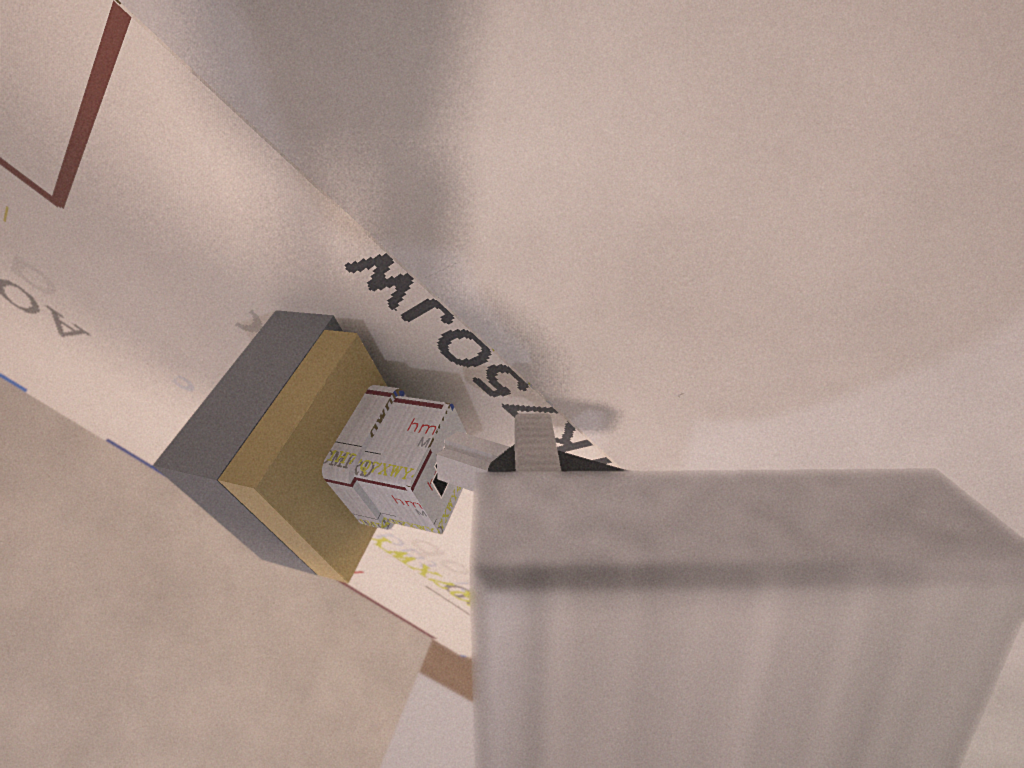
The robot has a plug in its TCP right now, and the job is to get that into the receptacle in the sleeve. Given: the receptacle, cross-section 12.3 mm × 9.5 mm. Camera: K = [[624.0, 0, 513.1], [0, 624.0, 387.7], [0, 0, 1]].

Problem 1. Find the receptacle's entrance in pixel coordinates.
(446, 469)
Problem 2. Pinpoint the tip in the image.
(451, 455)
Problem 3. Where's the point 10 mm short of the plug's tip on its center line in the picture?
(486, 467)
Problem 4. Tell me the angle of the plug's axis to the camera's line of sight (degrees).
57
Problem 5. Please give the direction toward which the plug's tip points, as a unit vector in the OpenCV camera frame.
[-0.85, -0.21, 0.49]
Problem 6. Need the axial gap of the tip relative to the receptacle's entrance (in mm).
7.2
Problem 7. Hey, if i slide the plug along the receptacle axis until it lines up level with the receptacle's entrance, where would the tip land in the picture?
(424, 451)
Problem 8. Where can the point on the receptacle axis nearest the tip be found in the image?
(471, 474)
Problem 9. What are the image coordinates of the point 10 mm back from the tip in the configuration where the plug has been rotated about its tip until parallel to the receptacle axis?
(489, 462)
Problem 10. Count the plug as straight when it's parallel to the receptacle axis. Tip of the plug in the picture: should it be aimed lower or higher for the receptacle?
lower
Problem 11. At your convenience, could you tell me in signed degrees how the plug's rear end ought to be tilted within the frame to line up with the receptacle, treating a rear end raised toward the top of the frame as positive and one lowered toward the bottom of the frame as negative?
+7°
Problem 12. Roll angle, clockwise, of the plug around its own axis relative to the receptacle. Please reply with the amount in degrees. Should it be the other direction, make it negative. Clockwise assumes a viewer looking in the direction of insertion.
28
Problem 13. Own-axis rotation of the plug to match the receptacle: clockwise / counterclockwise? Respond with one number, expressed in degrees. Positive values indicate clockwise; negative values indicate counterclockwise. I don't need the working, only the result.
-28
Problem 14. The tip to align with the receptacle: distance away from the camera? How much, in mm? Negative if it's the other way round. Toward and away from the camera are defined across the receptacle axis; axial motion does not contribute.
12.9
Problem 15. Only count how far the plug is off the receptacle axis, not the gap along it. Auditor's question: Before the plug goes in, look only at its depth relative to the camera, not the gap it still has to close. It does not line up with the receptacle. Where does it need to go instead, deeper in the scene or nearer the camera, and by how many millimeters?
Deeper in the scene, 12.9 mm
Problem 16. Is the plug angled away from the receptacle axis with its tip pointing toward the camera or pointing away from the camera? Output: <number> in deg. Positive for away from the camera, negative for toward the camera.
6
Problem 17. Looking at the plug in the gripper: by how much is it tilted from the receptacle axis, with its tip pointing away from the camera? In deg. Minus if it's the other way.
6
